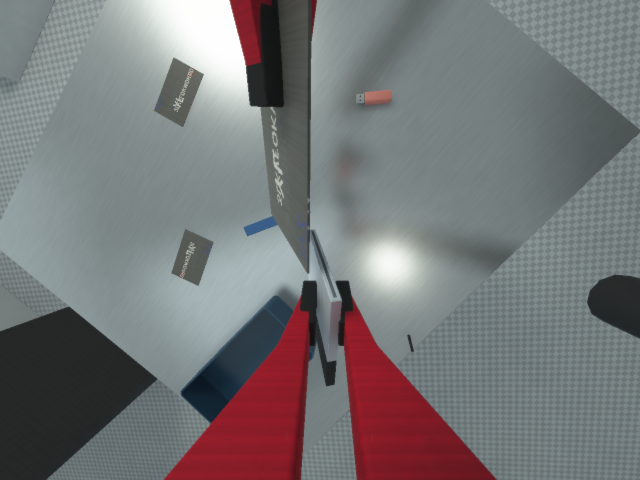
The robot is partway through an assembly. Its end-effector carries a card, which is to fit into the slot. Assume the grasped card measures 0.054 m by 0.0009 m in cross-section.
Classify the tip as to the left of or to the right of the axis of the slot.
Left
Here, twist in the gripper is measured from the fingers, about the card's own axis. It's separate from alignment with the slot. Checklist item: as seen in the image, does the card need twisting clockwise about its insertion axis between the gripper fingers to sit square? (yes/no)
No
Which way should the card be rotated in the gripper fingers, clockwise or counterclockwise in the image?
Counterclockwise
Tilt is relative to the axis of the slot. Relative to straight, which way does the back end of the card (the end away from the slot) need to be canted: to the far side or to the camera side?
Far side
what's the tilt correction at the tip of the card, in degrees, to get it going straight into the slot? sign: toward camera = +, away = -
+7°
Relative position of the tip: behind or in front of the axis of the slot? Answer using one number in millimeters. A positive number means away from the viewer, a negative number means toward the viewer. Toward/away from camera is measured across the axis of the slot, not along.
12
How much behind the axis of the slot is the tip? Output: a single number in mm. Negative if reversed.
12
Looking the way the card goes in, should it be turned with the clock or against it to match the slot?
With it
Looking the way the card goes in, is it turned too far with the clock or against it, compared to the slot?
Against it
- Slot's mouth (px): (321, 256)
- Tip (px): (287, 239)
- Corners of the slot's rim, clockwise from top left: (311, 231), (313, 231), (336, 295), (333, 295)
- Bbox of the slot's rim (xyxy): [311, 231, 336, 295]
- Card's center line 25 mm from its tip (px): (284, 192)
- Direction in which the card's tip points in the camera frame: [-0.04, 0.81, 0.58]
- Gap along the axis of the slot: 3 mm
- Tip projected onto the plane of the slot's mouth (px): (287, 244)
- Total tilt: 7°
